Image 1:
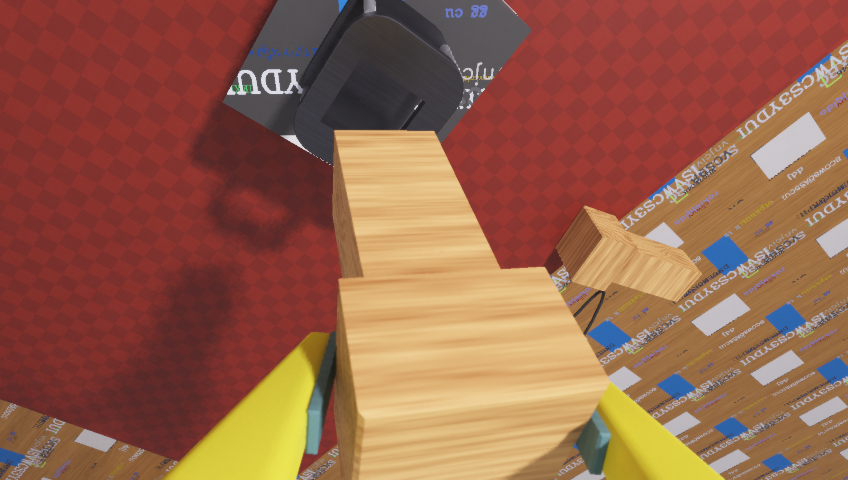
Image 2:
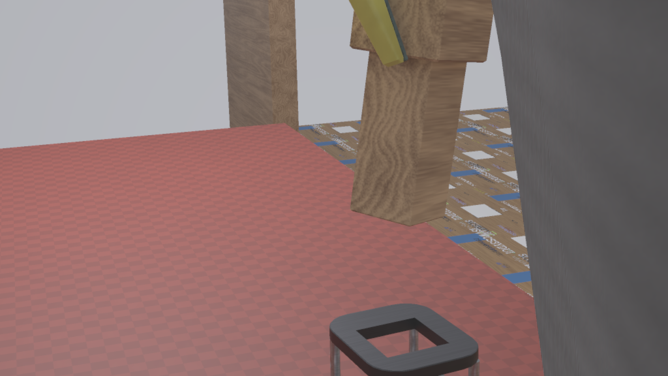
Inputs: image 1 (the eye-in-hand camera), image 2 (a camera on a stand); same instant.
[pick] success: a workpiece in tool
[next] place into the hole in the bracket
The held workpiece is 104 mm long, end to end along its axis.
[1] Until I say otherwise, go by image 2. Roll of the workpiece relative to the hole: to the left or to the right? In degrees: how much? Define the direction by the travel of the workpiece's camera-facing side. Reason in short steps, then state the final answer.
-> Across its tip, its midline runs from (370, 206) to (426, 221)
Matched to the hole, that would run from (382, 205) to (414, 223)
So it's rolled about 30° to the right
Answer: right, 30°

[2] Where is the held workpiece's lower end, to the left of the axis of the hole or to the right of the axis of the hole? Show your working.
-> Tip at (397, 214), hole at (401, 336)
Gap along the axis ≈ 59.2 mm
Pushed straight in, it lands at (397, 334)
Its miss has a component of 3.9 px to the left
Scale that way ≈ 2.13 px/mm
Offset = 3.9 / 2.13 = 1.8 mm
Answer: left

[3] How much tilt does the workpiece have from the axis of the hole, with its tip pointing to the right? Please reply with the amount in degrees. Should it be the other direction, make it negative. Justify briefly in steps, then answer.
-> Tip at (397, 214)
50 mm back along its center line: (412, 105)
If it were straight, that would be at (397, 105)
The difference has a component of 14.8 px to the right
At about 2.28 px/mm, that's 14.8 / 2.28 = 6.5 mm
Its tail end leans asin(6.5 / 50) = 7° that way, so its tip points to the left
Answer: -7

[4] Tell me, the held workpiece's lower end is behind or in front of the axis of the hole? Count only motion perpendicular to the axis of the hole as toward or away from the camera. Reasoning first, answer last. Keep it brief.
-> Image 2: tip at (397, 214), hole at (401, 336)
Image 1: tip at (380, 172), hole at (372, 111)
Let g be the gap along the axis, d the offset away from image 2's camera, and s the offset to the right in image 2
s ≈ -1.8 mm
In image 2 it looks 54.8 mm out along the axis: 0.9 g + 0.43 d = 54.8
In image 1 it looks 1.7 mm across the axis (right is positive): 0.91 d + 0.42 s = 1.7
Solving: g = 59.6 mm, d = 2.7 mm
Answer: behind

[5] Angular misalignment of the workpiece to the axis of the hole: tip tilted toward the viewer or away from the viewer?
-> toward

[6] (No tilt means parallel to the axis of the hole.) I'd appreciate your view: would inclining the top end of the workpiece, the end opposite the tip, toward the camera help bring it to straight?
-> Yes
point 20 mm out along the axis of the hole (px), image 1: (373, 131)
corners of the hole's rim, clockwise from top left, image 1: (361, 57), (425, 102), (382, 159), (319, 121)
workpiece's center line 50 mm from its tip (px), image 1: (411, 275)
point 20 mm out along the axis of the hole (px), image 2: (401, 296)
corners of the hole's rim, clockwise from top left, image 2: (355, 330), (414, 317), (449, 343), (387, 357)
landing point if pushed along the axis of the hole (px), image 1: (376, 105)
